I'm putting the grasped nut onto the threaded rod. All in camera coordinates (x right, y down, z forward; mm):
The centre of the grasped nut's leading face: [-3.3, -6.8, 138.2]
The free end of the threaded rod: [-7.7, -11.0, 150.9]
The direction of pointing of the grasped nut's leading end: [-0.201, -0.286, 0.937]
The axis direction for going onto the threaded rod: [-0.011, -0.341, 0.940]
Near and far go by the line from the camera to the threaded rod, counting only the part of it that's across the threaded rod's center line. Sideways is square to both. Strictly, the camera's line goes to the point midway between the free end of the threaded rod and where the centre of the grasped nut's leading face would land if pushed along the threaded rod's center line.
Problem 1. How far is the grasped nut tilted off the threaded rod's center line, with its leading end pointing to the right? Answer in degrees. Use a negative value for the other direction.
-10.6

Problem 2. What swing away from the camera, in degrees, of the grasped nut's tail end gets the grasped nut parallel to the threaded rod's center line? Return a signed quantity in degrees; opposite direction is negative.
4.0

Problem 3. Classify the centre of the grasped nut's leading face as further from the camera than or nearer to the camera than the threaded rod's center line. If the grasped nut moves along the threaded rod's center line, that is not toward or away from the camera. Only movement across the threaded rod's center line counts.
Nearer

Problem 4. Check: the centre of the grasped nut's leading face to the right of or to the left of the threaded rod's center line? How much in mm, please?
Right, 4.2 mm
